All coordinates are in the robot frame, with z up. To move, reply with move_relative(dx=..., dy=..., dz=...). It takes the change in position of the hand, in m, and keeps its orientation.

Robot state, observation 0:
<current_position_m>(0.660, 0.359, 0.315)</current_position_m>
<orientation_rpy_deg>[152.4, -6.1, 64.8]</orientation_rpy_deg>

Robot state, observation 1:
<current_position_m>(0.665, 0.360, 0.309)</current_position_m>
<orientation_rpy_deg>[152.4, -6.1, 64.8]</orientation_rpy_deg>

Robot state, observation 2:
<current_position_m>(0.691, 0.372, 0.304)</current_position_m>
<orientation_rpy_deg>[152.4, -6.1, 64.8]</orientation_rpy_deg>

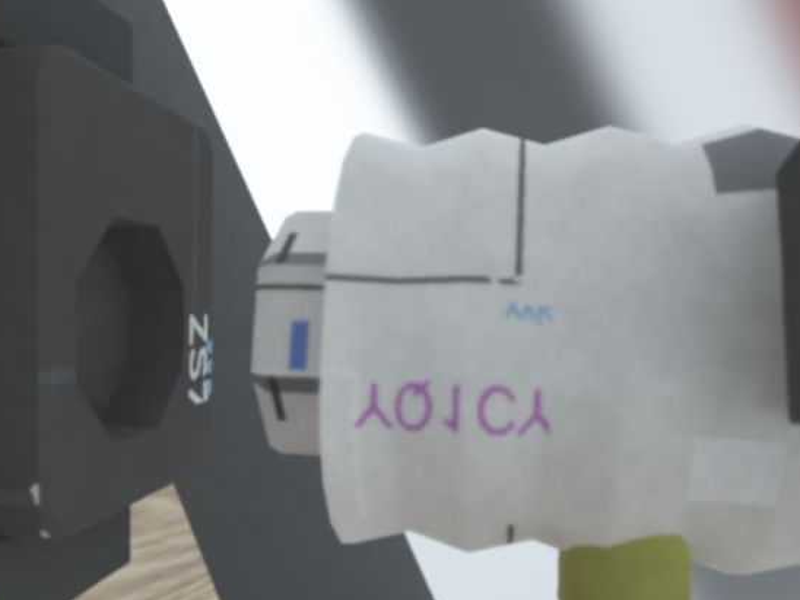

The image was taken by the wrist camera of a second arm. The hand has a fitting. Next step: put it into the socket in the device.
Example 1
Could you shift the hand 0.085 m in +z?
move_relative(dx=0.000, dy=0.000, dz=0.085)
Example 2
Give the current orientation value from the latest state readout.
[152.4, -6.1, 64.8]
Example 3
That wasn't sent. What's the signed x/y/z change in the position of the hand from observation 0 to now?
(0.031, 0.013, -0.011)
